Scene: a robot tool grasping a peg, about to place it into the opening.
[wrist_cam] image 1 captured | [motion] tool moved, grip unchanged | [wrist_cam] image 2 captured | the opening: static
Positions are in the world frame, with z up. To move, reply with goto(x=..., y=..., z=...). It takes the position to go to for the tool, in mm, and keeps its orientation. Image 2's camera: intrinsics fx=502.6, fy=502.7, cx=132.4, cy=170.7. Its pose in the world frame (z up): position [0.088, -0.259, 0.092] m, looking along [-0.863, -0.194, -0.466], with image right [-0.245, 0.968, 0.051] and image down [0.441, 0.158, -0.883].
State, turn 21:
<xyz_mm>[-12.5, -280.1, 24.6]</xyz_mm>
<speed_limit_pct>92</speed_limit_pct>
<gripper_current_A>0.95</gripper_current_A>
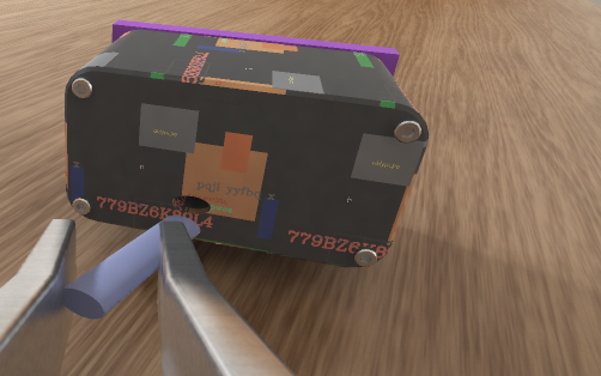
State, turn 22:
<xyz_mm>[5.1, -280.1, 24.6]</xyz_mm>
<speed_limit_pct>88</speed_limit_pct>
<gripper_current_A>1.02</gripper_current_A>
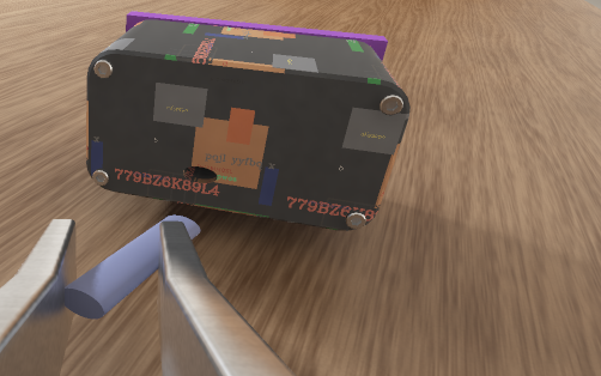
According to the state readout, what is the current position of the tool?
[5.1, -280.1, 24.6]

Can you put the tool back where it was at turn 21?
goto(x=-12.5, y=-280.1, z=24.6)
